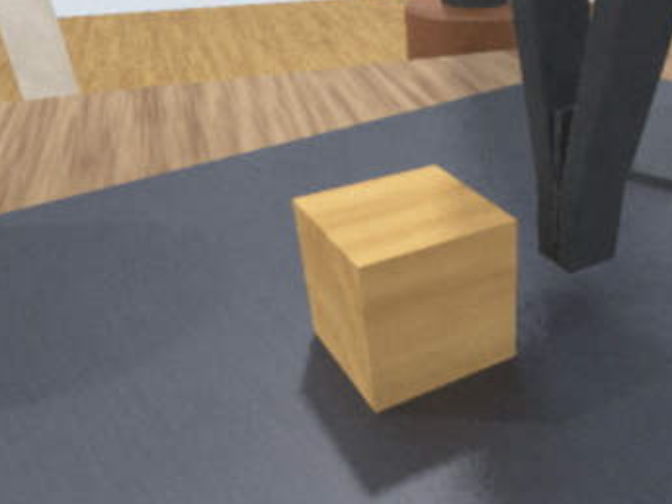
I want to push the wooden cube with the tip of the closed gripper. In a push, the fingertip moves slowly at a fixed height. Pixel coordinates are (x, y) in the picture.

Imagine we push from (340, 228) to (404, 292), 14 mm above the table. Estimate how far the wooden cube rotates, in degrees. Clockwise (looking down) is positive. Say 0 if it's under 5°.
0
